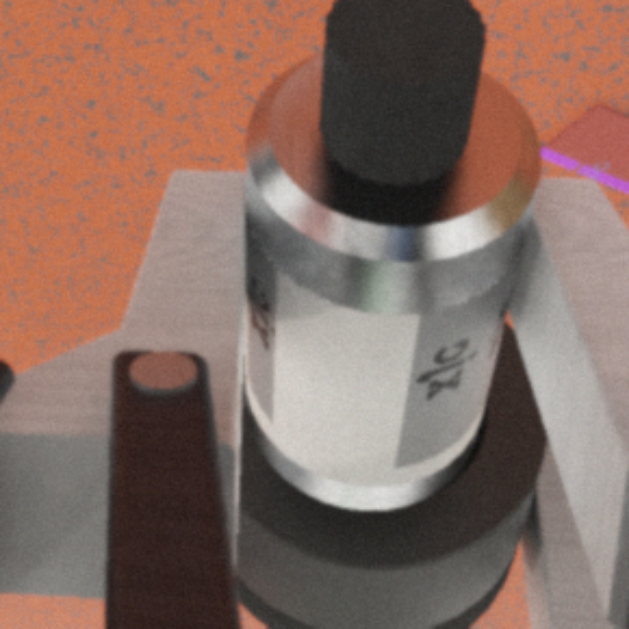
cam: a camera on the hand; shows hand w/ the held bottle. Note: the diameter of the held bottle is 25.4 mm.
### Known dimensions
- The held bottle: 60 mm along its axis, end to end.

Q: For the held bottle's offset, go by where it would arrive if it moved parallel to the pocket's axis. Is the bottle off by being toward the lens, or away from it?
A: Toward the lens, 5.3 mm.
